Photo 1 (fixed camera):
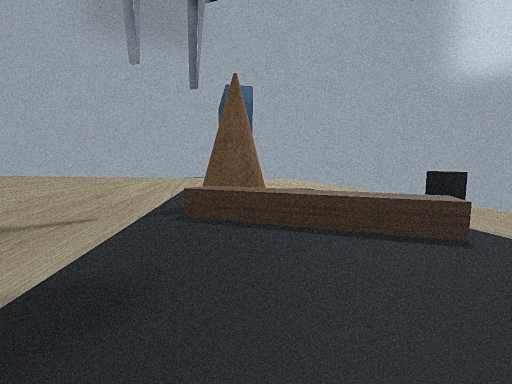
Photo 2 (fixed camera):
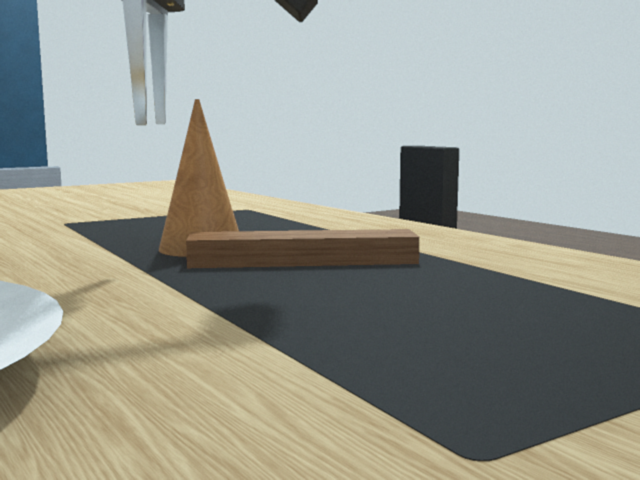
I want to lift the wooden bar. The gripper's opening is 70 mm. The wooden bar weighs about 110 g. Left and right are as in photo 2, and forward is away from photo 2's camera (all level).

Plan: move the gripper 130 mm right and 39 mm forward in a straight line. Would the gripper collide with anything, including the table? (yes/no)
no
